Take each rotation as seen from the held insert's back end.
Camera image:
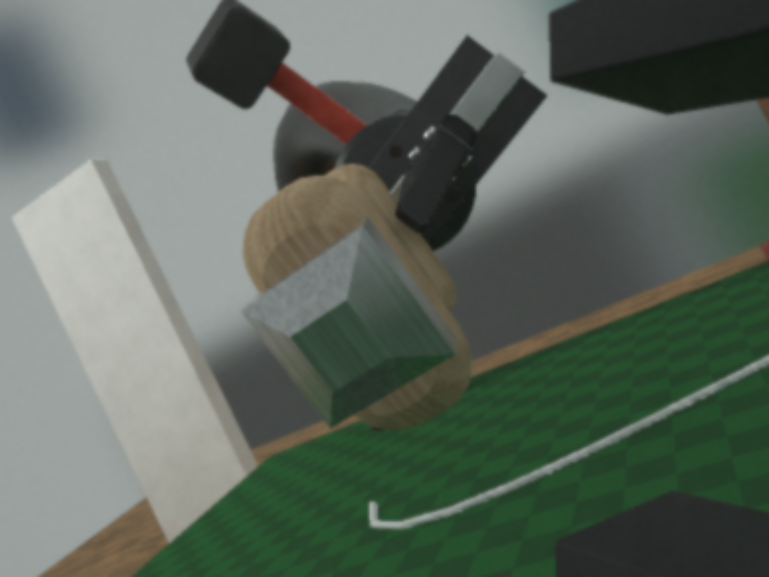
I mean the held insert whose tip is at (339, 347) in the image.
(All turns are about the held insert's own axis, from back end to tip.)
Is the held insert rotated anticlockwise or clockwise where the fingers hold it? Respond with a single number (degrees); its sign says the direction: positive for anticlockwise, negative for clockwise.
18
